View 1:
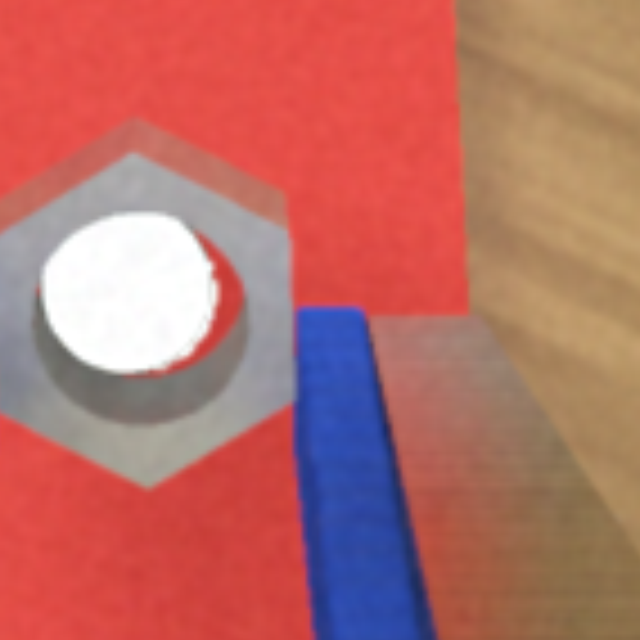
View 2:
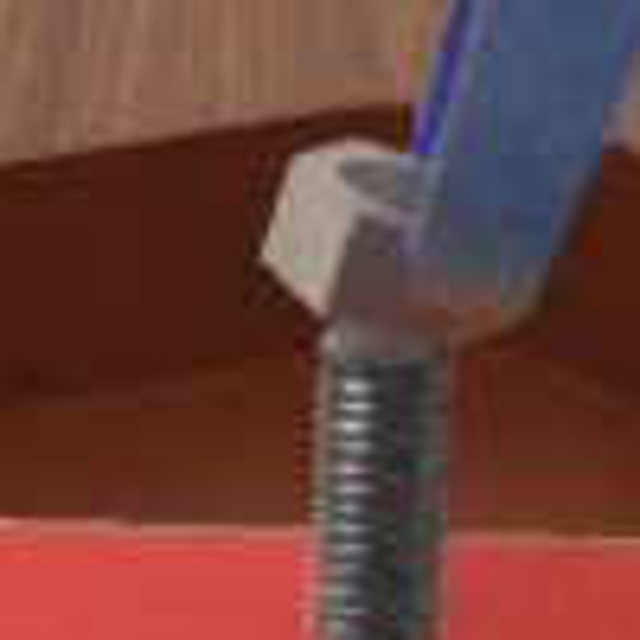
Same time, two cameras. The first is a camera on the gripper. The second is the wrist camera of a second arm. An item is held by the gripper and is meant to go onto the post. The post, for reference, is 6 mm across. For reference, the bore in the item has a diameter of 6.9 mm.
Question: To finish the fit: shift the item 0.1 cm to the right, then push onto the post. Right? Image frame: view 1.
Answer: No. That move goes the wrong way. Swing the item's back end 16° toward the top of the picture, pivoting on its leading end. Move the item 0.1 cm to the left. Then slide it straight on.
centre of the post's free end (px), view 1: [126, 287]
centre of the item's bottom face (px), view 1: [141, 276]
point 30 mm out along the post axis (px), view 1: [123, 299]
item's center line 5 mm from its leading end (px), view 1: [141, 320]
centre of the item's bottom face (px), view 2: [380, 299]
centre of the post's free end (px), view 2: [386, 338]
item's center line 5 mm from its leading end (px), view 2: [416, 195]
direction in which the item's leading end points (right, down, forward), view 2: [-0.30, 0.88, 0.38]
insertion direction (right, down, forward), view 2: [-0.03, 0.93, 0.38]
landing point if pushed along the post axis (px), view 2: [378, 333]
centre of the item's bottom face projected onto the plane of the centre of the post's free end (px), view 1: [141, 276]
